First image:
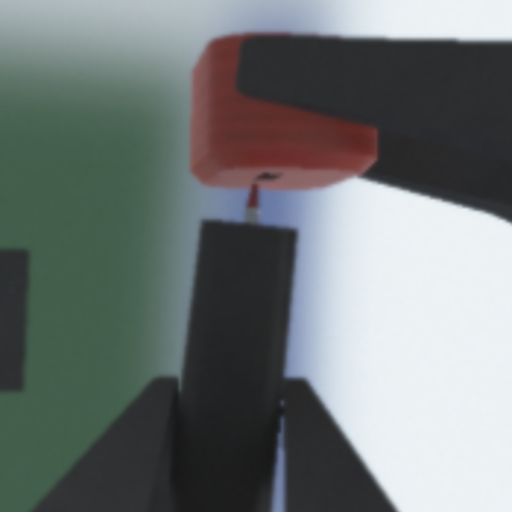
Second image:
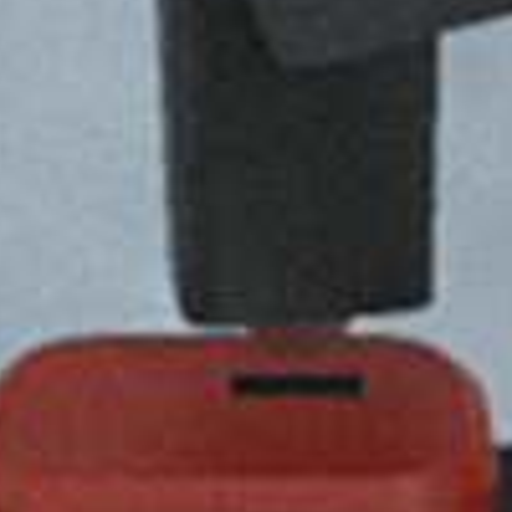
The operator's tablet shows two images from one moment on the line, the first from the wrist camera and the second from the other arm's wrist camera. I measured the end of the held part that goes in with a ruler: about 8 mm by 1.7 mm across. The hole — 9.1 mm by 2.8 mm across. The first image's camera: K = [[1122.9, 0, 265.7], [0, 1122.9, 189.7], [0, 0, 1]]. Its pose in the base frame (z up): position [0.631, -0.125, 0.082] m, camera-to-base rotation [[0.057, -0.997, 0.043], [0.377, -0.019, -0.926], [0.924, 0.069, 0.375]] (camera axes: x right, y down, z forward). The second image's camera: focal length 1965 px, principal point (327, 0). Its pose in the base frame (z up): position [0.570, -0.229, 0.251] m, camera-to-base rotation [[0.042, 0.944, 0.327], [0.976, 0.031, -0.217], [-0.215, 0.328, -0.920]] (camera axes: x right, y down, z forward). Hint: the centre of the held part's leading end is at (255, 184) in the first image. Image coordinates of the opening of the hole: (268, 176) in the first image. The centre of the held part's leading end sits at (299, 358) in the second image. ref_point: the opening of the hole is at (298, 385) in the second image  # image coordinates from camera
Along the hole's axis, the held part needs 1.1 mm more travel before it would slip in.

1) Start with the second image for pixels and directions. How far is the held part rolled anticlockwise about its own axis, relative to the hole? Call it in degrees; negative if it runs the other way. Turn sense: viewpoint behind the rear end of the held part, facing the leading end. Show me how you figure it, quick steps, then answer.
Across its leading end, its midline runs from (276, 360) to (323, 355)
Matched to the hole, that would run from (275, 358) to (323, 357)
So it's rolled about 10° anticlockwise
So: 10

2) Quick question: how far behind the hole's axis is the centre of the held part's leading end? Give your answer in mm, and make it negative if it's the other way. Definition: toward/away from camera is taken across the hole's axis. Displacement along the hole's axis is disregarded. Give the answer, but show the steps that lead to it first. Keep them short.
The second image: leading end at (299, 358), hole at (298, 385)
The first image: leading end at (255, 184), hole at (268, 176)
Let g be the gap along the axis, d the offset away from the second image's camera, and s the offset to the right in the second image
s ≈ 0.1 mm
In the second image it looks 1.8 mm out along the axis: 0.85 g + 0.53 d = 1.8
In the first image it looks -1.7 mm across the axis (right is positive): -0.99 d + 0.16 s = -1.7
Solving: g = 1.0 mm, d = 1.7 mm
So: 1.7

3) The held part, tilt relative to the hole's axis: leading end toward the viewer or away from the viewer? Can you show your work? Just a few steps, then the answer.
Leading end at (299, 358)
10 mm back along its center line: (298, 222)
If it were straight, that would be at (299, 228)
The difference has a component of 6.5 px away from the viewer
At about 6.98 px/mm, that's 6.5 / 6.98 = 0.9 mm
Its rear end leans asin(0.9 / 10) = 5° that way, so its leading end points toward the viewer
So: toward
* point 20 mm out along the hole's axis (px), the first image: (266, 332)
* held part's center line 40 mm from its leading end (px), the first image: (221, 499)
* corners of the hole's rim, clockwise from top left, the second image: (231, 374), (364, 373), (365, 396), (230, 396)
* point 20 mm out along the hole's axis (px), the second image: (296, 118)
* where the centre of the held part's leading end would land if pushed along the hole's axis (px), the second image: (299, 371)
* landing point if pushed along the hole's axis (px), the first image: (255, 176)

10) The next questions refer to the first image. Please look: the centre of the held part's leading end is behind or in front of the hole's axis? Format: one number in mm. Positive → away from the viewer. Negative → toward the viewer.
-0.4

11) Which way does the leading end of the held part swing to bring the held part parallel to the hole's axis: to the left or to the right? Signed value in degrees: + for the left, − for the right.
5

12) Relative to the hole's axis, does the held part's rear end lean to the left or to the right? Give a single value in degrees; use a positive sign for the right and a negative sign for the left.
-5
